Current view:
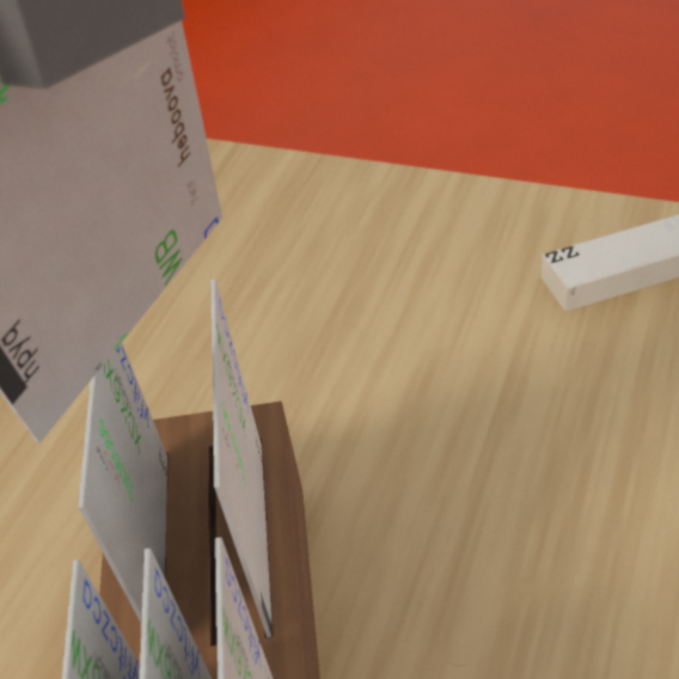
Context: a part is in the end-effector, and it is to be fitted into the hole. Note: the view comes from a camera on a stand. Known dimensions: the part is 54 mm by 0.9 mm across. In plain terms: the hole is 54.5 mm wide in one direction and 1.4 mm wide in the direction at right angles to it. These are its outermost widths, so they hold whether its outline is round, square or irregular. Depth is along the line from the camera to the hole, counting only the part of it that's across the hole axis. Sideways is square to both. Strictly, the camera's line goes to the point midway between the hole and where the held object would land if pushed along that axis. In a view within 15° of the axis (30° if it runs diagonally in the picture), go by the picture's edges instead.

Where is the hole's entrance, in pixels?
(212, 537)
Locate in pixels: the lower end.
(135, 323)
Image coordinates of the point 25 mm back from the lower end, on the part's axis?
(100, 237)
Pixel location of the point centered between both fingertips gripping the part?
(52, 45)
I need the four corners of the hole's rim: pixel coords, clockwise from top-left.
(208, 449), (214, 448), (217, 640), (210, 641)
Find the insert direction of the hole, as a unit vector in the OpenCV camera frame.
[0.05, 0.65, 0.76]
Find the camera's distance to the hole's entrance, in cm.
22.6 cm
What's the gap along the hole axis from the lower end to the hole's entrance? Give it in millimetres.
64.5 mm
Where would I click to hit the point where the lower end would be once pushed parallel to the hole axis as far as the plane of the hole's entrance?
(212, 529)
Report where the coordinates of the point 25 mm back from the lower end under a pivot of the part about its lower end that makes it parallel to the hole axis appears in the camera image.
(91, 207)
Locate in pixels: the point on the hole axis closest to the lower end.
(134, 331)
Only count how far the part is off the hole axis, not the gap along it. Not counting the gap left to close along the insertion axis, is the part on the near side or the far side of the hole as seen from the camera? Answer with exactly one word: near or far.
far
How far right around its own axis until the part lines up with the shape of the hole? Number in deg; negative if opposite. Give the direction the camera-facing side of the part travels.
37
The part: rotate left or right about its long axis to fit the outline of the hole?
Right
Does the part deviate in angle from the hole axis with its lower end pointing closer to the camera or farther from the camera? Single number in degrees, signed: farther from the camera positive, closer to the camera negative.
16
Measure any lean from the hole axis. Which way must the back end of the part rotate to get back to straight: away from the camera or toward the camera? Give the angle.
Away from the camera, 16°
